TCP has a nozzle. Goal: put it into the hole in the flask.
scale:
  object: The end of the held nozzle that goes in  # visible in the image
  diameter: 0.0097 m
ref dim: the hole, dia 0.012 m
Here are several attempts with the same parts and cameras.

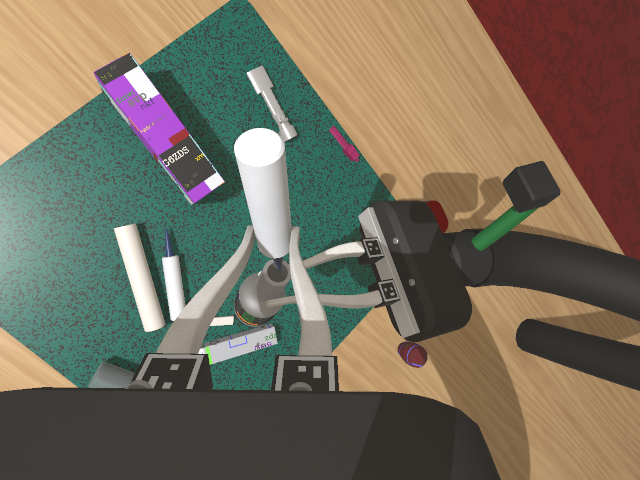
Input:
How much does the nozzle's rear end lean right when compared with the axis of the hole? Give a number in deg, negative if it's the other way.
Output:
-17

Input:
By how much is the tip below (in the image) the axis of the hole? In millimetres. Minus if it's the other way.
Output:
-1.3

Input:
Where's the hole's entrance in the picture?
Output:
(277, 272)

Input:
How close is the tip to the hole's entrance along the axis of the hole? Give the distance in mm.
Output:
1.7 mm

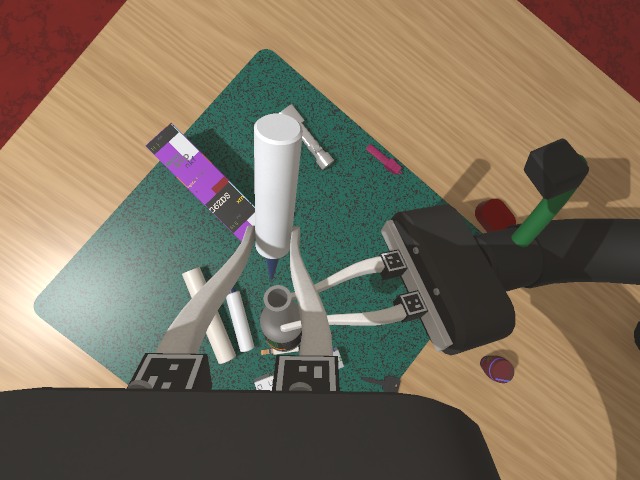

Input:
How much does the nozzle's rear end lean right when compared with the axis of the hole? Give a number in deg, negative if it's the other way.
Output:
8

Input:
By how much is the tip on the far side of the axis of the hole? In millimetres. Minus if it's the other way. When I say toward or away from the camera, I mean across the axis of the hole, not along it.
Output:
4.4

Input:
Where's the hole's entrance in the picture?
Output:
(277, 298)

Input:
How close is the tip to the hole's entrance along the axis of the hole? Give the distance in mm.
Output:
20.7 mm

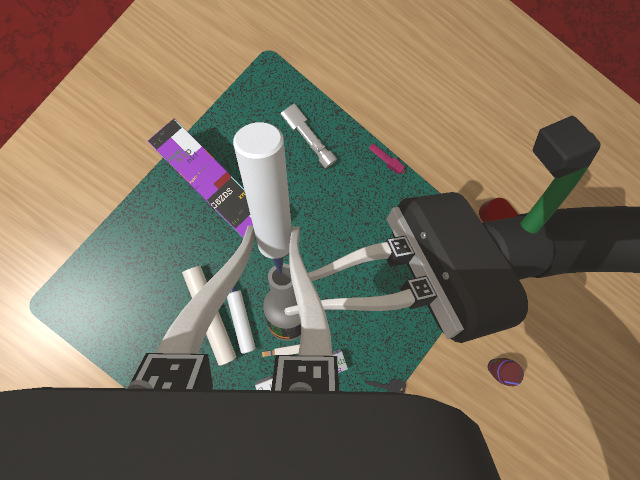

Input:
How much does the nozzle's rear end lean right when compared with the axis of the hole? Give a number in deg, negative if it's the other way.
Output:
-1

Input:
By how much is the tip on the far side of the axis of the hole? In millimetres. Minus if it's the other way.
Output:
-0.2

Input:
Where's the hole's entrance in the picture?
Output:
(282, 276)

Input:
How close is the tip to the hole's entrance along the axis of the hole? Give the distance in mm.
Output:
5.6 mm

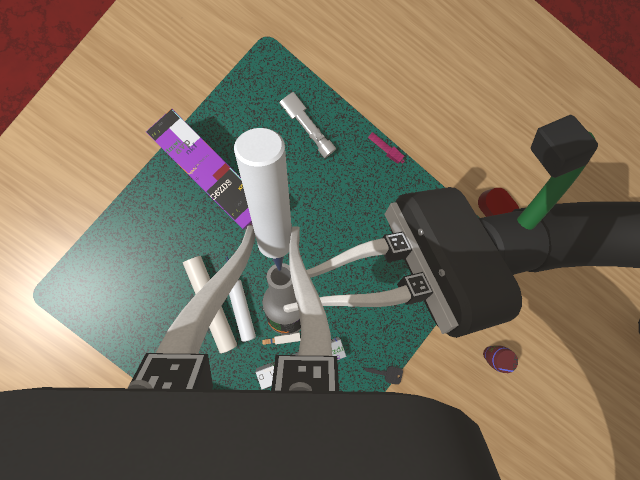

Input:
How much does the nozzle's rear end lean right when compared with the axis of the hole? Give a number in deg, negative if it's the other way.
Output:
0

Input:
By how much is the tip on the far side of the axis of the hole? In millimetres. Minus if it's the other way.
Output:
0.0

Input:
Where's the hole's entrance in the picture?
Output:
(280, 275)

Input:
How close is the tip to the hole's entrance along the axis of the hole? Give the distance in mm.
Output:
9.5 mm

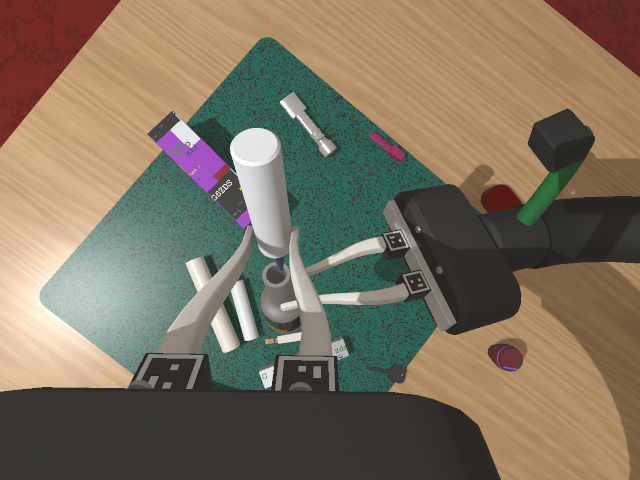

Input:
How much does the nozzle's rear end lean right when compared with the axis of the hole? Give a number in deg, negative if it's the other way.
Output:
0

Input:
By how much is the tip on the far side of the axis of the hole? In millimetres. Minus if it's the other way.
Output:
-2.2

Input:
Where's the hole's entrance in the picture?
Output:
(276, 274)

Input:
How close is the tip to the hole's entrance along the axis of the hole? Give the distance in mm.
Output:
10.0 mm

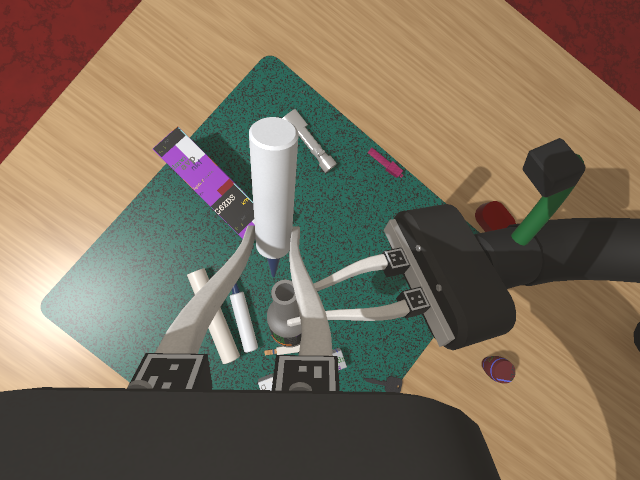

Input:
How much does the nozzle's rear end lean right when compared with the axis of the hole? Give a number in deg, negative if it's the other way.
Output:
5

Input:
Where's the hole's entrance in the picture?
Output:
(284, 292)

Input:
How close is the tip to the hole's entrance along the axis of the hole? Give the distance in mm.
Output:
25.2 mm

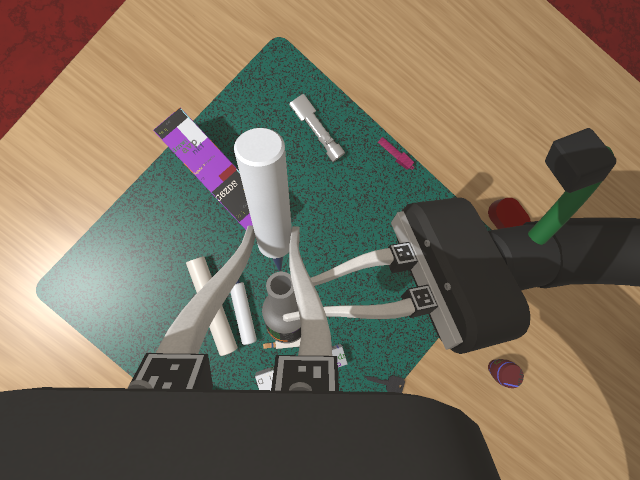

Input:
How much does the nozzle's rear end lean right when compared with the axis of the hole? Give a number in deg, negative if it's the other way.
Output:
0

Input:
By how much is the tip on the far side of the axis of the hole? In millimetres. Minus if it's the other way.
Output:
7.1

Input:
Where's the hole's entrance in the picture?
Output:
(280, 284)

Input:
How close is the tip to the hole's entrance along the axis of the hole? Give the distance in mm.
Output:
6.0 mm
